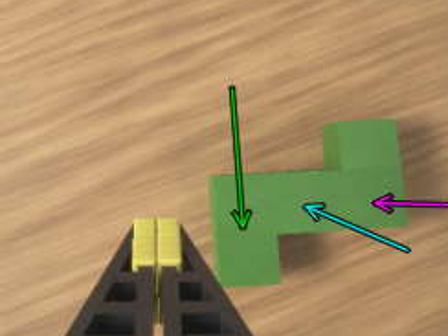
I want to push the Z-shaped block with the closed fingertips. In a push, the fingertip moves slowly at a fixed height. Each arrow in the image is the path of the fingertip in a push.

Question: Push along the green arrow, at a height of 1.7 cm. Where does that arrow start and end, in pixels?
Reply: From (232, 88) to (242, 226)

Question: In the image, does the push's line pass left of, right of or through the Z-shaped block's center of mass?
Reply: Left of it

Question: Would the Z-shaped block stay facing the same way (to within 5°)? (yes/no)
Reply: no
